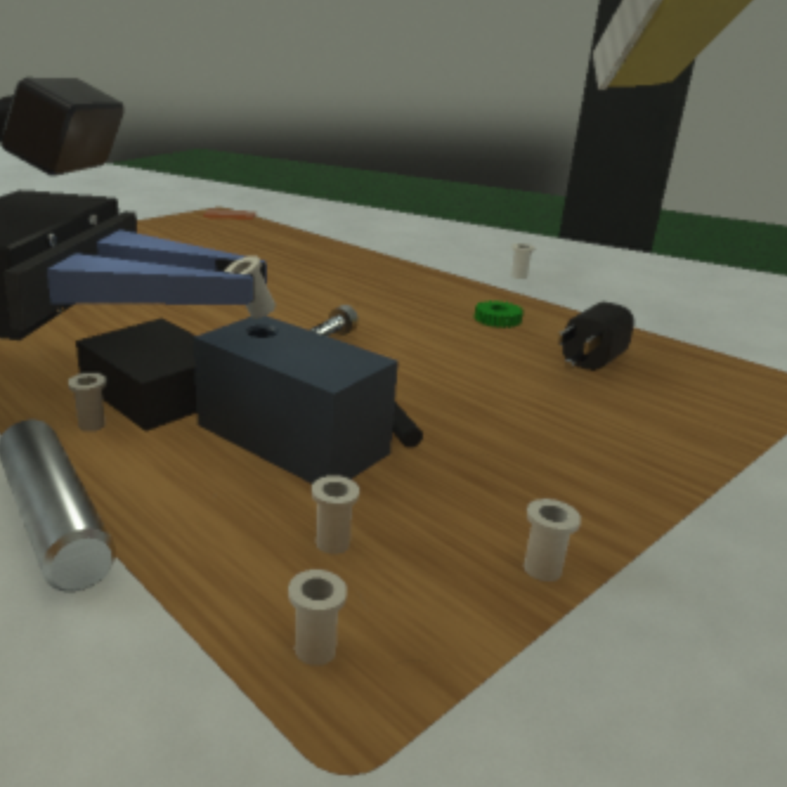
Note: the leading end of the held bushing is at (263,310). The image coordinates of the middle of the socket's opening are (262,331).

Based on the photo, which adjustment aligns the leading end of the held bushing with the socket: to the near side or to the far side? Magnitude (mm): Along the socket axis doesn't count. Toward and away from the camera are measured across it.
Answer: Hard to tell from this view: probably between 5.0 mm to the near side and 7.0 mm to the far side. A closer look or another angle would help.

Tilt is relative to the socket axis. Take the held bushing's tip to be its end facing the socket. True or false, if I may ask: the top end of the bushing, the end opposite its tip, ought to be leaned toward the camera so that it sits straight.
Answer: False

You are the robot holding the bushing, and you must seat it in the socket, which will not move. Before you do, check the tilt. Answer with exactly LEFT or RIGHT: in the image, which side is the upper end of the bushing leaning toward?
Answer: LEFT

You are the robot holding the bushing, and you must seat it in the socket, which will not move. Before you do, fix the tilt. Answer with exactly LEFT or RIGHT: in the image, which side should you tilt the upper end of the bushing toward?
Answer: RIGHT

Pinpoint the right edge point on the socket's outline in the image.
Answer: (276,331)

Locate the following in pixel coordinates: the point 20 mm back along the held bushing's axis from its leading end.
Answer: (242,268)

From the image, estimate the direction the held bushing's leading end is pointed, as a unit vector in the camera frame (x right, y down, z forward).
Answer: [0.39, 0.76, 0.52]

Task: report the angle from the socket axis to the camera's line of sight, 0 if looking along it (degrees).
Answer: 68 degrees

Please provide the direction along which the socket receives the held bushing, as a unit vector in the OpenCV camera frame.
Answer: [0.00, 0.90, 0.43]

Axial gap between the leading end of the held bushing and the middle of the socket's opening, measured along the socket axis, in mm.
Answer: 8.6 mm

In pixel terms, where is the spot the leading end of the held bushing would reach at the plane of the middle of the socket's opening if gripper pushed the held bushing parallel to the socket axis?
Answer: (263,330)

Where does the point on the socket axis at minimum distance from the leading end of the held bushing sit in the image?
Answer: (262,311)
